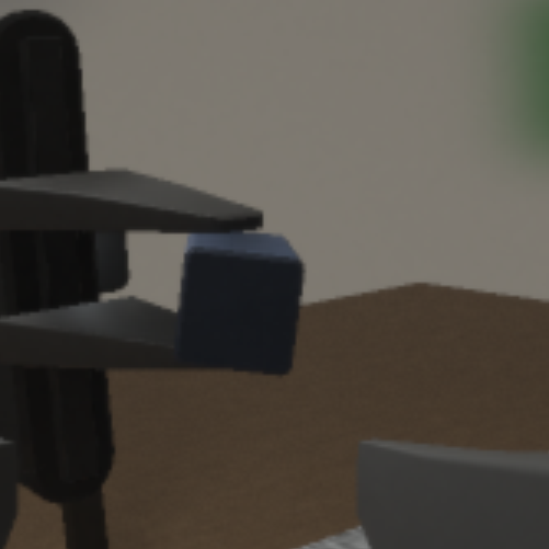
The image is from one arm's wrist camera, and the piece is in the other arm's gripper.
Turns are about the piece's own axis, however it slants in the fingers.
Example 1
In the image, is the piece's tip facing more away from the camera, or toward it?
toward

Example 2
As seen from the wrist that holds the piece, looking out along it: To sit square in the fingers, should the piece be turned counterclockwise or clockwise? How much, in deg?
10.6° clockwise
